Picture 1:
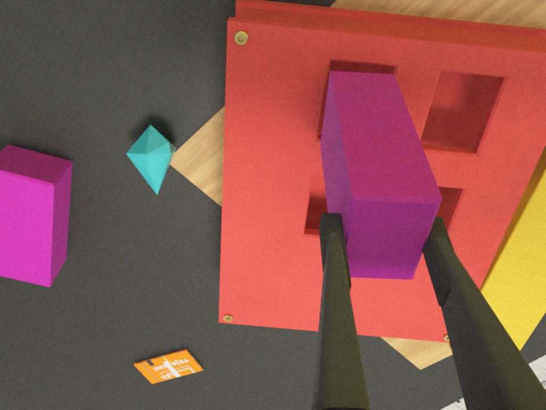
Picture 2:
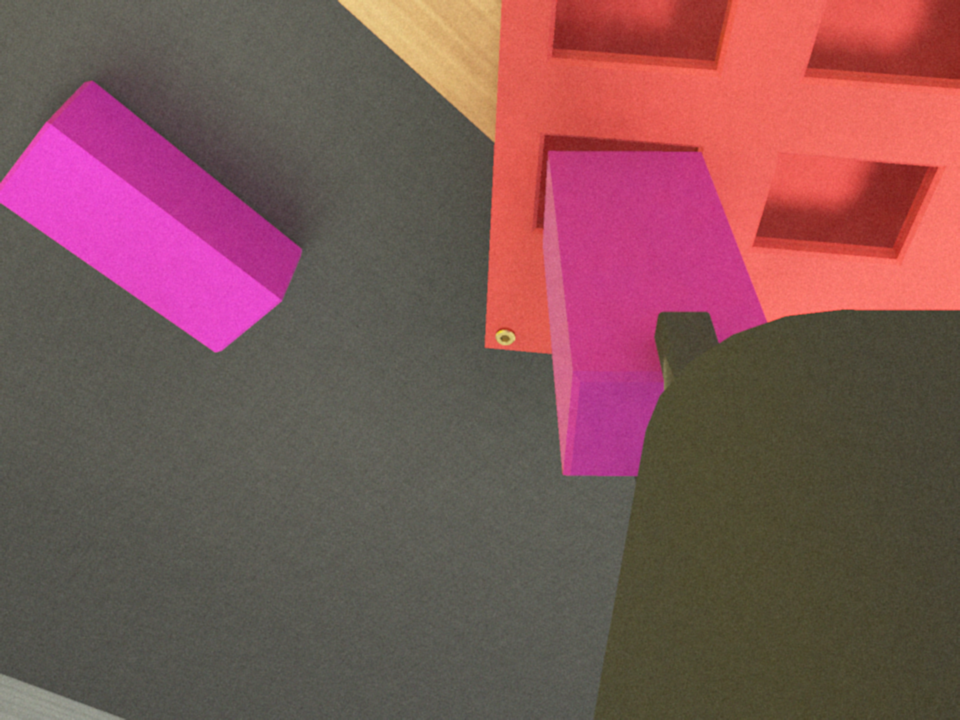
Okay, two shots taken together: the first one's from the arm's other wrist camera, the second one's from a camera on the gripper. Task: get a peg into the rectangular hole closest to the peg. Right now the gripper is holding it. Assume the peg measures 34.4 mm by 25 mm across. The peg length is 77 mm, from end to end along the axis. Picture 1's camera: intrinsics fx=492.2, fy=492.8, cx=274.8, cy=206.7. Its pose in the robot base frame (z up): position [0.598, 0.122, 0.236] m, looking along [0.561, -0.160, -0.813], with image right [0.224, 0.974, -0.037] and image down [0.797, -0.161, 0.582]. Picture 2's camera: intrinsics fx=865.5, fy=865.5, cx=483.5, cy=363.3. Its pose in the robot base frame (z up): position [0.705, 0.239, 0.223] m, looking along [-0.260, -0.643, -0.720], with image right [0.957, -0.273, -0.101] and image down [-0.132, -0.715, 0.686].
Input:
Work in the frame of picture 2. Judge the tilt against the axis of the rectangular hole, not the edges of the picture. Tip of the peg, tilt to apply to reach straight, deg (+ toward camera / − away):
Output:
2°

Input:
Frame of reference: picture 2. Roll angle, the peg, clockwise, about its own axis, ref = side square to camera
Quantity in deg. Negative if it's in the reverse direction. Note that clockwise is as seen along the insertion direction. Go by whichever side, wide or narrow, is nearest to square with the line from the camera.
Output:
17

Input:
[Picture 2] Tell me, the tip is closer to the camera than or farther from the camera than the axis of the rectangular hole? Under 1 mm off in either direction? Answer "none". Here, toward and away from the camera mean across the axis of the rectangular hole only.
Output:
none

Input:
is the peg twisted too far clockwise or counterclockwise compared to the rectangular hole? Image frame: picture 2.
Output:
counterclockwise

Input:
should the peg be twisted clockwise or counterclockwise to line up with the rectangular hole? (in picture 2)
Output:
clockwise

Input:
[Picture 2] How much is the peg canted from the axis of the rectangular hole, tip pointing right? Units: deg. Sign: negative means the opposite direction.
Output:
-6
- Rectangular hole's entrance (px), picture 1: [355, 105]
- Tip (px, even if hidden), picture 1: [354, 110]
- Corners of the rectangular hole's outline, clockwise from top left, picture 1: [330, 60], [395, 67], [377, 145], [318, 140]
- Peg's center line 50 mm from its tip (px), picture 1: [372, 186]
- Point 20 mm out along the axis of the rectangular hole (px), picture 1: [360, 127]
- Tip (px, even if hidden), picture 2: [618, 197]
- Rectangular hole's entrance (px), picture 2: [613, 191]
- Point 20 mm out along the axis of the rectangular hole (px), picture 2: [614, 241]
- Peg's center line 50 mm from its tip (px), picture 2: [647, 332]
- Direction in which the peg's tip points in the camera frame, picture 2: [0.00, -0.66, 0.75]
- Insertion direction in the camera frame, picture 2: [0.10, -0.69, 0.72]
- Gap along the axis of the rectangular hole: 2.2 mm
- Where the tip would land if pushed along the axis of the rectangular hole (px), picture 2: [618, 192]
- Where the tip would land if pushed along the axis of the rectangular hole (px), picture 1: [354, 107]

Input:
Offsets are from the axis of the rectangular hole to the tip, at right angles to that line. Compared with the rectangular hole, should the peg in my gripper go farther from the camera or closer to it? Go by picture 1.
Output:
It should go closer to the camera.
